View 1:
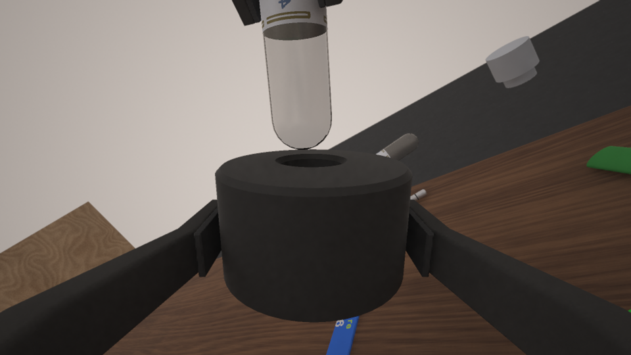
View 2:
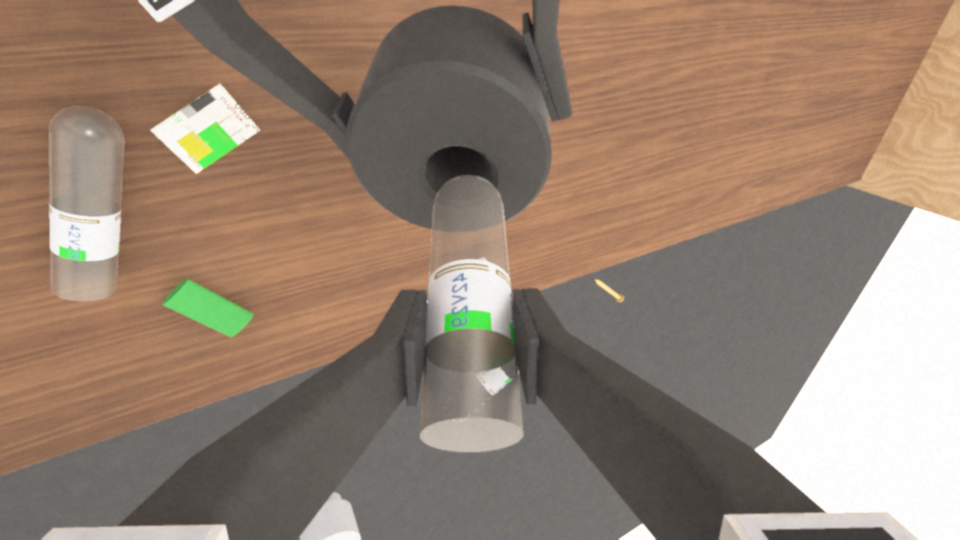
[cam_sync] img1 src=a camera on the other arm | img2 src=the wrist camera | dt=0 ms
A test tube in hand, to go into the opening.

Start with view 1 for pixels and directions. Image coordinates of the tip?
(304, 149)
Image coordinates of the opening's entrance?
(311, 159)
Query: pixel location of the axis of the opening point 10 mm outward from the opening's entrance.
(311, 134)
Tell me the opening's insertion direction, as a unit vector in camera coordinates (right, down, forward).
[0.00, 0.97, 0.25]
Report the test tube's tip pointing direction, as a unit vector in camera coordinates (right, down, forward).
[0.07, 0.97, 0.23]
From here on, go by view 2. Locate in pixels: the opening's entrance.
(458, 178)
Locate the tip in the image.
(467, 188)
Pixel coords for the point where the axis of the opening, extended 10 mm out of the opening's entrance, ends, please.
(456, 197)
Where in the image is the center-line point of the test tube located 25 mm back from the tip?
(468, 239)
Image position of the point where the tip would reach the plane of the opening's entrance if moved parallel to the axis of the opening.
(468, 180)
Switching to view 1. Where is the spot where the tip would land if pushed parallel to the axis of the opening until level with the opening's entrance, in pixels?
(304, 158)
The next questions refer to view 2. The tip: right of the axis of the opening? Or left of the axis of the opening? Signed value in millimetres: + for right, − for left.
3.7
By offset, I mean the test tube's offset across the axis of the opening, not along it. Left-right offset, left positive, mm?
-3.7 mm
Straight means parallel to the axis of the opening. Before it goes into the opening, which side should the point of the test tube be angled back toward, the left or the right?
It should be angled back toward the right.
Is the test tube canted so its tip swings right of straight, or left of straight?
Left
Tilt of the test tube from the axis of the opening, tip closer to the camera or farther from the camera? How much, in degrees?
1.0° farther
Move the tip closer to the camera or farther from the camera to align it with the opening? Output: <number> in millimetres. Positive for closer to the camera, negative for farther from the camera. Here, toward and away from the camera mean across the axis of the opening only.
0.6
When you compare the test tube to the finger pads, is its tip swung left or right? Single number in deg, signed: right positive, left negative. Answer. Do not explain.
0.0
